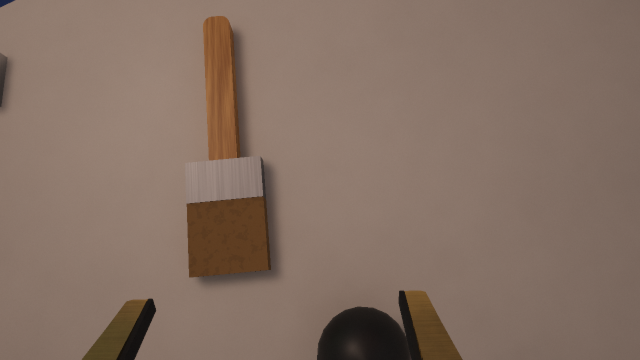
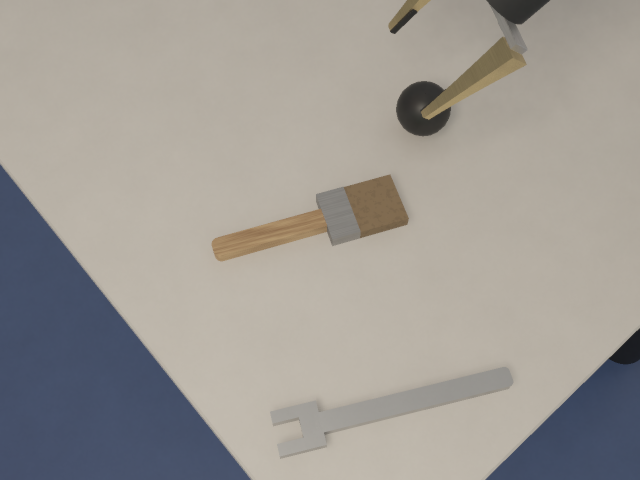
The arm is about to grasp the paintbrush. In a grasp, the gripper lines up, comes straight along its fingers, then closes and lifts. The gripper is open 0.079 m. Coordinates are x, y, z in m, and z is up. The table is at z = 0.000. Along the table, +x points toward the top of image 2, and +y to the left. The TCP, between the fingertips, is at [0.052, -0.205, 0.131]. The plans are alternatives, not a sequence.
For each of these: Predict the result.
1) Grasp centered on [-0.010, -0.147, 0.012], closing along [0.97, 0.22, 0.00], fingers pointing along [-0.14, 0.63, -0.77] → It's held firmly, and lifts cleanly.
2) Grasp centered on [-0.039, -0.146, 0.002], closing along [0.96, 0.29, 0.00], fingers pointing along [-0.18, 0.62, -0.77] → A finger hits the paintbrush on the way in.
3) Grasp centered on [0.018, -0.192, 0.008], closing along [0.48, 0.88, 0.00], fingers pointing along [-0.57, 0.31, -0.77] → It slips out as the fingers close.
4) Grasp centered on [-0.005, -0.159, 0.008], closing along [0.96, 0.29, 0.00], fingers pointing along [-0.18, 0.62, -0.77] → It's held firmly, and lifts cleanly.
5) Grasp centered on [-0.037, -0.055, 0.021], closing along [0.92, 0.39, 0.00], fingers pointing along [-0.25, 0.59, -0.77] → The fingers miss it, and close on air.
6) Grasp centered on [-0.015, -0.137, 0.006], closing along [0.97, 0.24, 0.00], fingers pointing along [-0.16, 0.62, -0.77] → It's held firmly, and lifts cleanly.
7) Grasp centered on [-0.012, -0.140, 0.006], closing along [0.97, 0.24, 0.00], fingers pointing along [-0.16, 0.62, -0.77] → It's held firmly, and lifts cleanly.
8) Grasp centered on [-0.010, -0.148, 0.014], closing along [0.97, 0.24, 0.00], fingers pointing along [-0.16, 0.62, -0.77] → It slips out as the fingers close.
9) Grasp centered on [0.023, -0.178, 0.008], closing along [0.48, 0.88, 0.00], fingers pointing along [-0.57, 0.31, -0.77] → It slips out as the fingers close.
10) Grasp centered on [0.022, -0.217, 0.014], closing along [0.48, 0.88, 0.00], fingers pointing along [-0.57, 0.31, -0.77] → The fingers miss it, and close on air.
